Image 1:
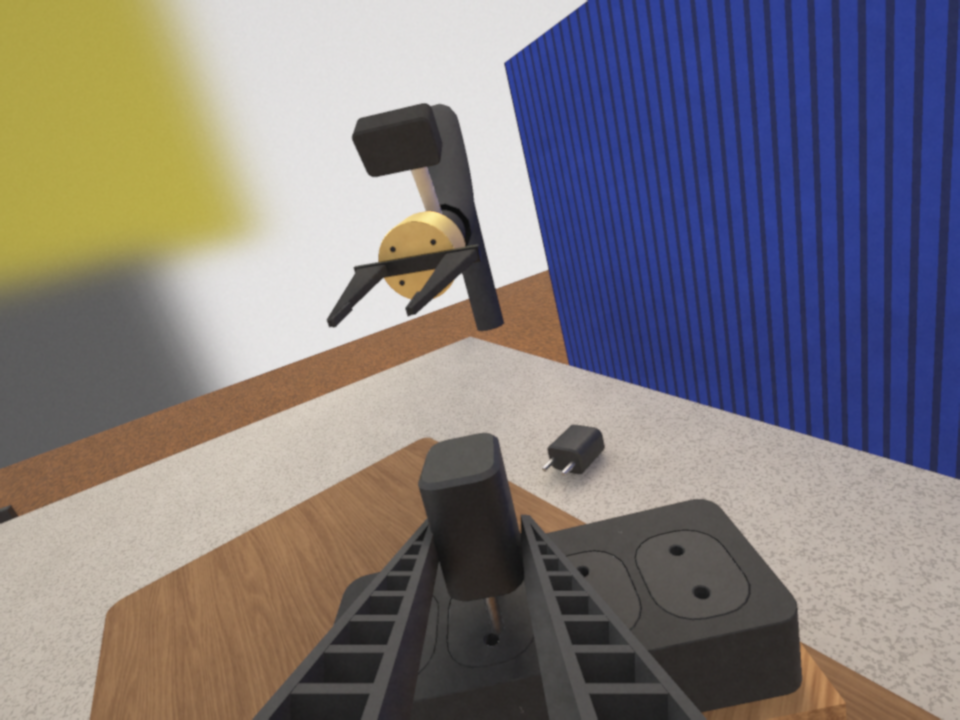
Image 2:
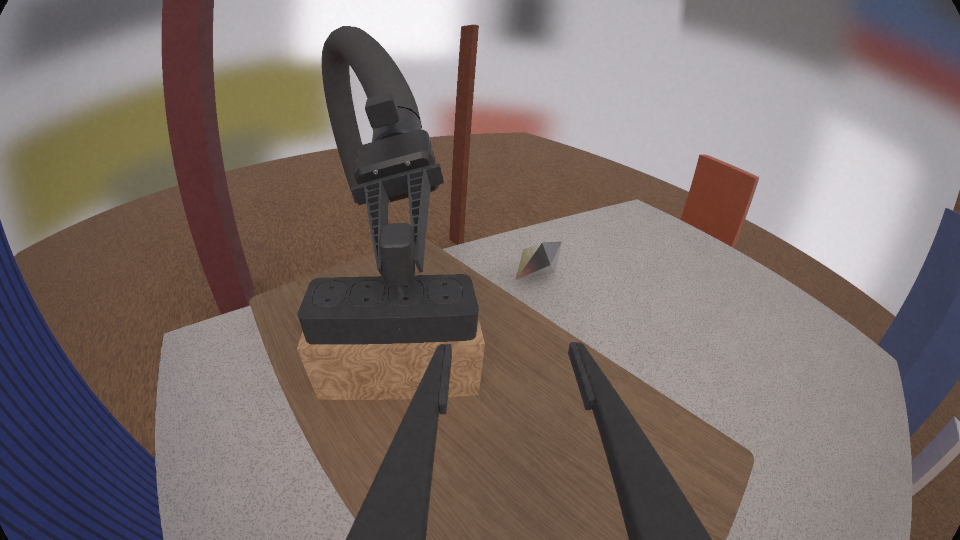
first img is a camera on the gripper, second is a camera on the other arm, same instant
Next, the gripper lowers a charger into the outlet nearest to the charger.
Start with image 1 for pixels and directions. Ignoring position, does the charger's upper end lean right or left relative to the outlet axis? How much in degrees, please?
right, 3°
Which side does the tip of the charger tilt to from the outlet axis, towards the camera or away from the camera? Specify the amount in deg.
towards, 5°
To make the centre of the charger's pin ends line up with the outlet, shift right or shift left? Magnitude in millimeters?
left, 3.0 mm
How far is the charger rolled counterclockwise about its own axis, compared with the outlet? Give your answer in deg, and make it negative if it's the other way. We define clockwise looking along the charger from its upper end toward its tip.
-1
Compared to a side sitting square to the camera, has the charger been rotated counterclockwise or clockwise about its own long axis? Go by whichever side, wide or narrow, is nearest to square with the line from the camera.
clockwise
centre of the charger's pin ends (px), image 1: [498, 608]
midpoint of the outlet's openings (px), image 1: [490, 614]
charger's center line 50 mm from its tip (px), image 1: [464, 475]
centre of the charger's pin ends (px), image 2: [402, 289]
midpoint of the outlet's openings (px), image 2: [405, 291]
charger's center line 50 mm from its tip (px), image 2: [396, 240]
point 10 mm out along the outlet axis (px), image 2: [405, 281]
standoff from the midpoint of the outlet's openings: 1.8 mm
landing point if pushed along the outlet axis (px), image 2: [402, 291]
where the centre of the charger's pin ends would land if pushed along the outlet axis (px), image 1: [499, 612]
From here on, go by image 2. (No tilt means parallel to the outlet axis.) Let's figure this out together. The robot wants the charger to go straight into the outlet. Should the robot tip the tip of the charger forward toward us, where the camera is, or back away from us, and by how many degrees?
Forward toward us, 5 degrees.
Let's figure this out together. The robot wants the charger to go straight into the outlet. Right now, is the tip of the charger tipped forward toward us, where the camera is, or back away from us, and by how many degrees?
Back away from us, 5 degrees.
